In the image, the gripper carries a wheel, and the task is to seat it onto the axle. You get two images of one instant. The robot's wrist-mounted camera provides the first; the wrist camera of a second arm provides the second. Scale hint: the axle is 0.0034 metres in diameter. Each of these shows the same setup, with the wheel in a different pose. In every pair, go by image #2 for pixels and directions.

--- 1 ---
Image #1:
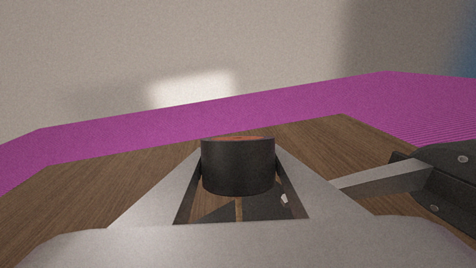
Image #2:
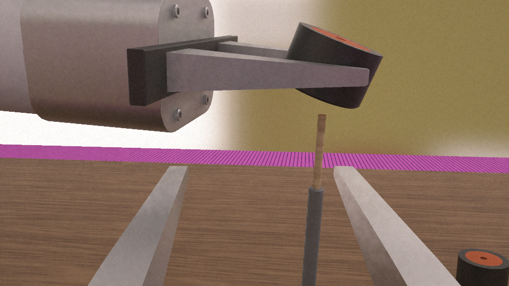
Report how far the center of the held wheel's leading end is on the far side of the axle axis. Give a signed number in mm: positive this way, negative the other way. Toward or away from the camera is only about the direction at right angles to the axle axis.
-0.6
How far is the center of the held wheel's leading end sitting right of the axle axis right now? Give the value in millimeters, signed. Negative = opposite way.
-2.2
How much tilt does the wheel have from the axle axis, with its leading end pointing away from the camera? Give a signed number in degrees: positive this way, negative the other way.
2.0
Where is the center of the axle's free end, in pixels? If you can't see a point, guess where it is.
(322, 115)
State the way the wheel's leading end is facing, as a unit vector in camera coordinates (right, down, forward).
[-0.34, 0.87, 0.35]
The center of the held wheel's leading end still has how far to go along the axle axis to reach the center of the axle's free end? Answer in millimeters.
10.2 mm

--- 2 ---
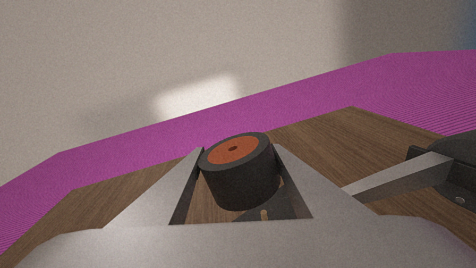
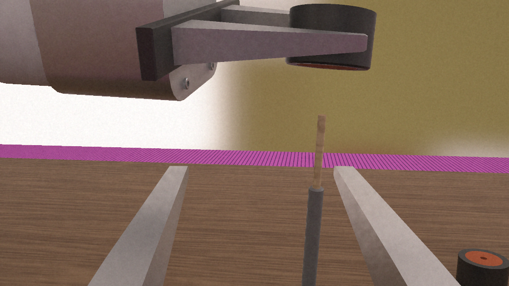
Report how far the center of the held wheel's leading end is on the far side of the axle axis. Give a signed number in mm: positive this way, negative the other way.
6.4
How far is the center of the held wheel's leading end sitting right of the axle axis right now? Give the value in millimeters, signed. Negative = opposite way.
0.3
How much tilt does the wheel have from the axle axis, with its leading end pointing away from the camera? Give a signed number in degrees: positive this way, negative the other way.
-9.3
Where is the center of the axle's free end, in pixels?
(322, 115)
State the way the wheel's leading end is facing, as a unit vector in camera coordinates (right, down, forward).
[-0.09, 0.99, 0.14]
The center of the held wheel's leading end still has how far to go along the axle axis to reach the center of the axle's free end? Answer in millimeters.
19.1 mm

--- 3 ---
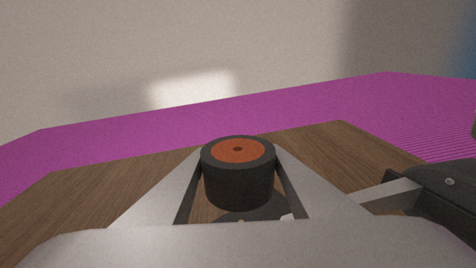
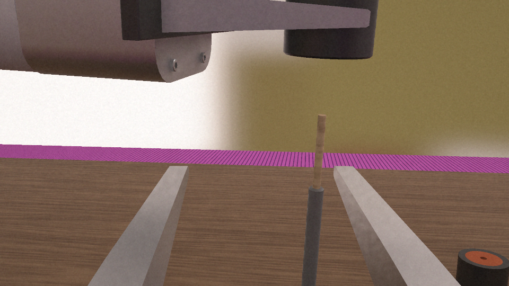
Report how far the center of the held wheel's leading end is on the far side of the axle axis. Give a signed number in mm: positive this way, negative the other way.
0.0
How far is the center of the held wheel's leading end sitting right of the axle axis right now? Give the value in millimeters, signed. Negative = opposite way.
0.0
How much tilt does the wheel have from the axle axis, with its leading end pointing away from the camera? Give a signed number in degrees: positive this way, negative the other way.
0.0
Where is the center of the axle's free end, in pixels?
(322, 115)
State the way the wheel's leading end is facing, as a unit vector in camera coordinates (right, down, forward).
[-0.03, 0.96, 0.29]
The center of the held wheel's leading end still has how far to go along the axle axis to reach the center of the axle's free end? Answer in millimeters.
24.4 mm

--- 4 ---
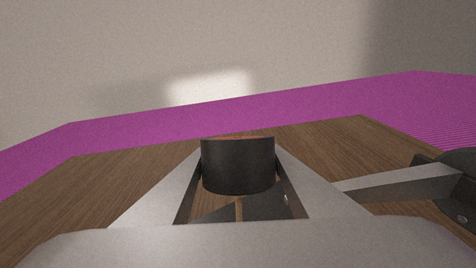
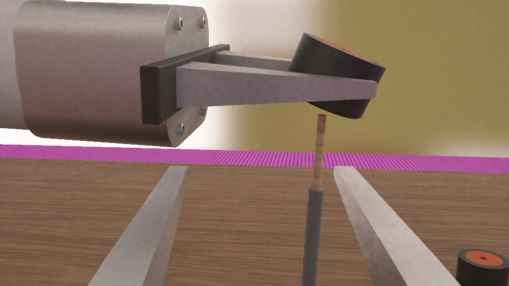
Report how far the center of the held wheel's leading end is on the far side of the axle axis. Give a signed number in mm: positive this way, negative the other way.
-0.9
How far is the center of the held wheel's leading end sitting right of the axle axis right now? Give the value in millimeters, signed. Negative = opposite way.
-0.9
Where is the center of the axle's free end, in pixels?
(322, 115)
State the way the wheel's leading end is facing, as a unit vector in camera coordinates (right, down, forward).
[-0.37, 0.87, 0.31]
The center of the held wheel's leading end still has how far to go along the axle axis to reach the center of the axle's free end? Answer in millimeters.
6.2 mm

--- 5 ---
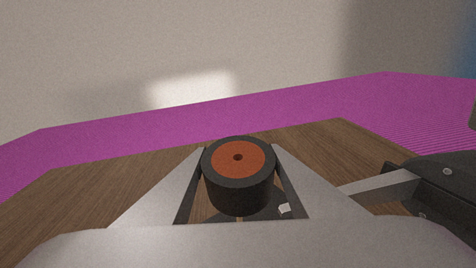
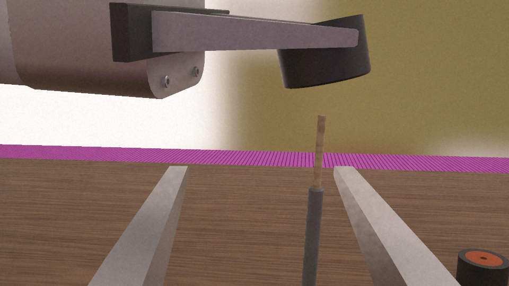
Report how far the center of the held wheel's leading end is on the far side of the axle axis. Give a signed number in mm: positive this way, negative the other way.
-1.2
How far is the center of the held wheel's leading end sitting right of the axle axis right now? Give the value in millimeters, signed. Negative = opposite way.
0.7
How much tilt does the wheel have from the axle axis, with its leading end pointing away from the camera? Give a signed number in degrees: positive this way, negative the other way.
-2.1
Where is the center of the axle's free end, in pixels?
(322, 115)
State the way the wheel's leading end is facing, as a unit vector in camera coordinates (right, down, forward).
[0.20, 0.96, 0.21]
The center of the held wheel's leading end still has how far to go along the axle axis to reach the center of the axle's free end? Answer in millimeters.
14.8 mm
